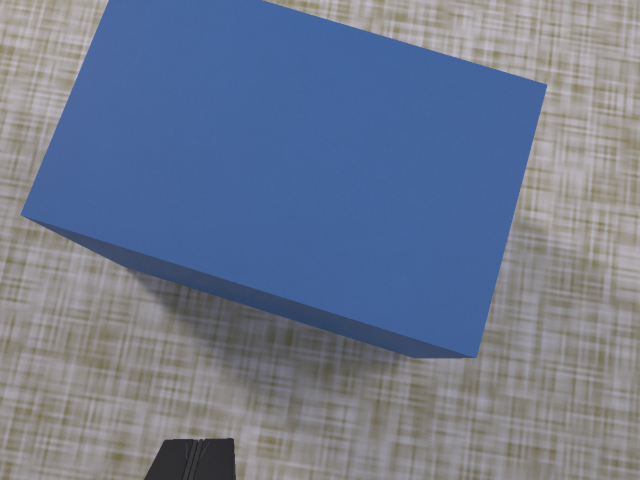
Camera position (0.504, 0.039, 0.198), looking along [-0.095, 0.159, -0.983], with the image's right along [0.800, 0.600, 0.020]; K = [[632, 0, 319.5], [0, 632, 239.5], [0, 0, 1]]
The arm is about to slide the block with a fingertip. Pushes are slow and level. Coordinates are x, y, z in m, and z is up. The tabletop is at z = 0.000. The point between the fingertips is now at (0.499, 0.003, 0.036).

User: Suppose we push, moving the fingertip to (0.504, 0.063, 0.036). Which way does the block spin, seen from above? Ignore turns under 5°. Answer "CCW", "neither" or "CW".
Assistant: CCW
